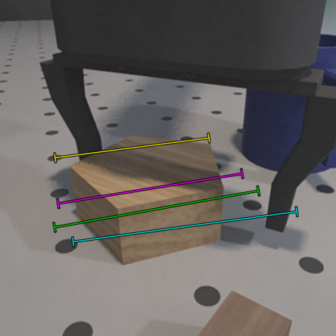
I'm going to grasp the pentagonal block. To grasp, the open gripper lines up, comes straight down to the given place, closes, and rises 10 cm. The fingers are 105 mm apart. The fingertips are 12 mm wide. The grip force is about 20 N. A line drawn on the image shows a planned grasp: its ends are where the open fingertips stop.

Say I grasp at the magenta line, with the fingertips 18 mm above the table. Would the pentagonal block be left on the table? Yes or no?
No
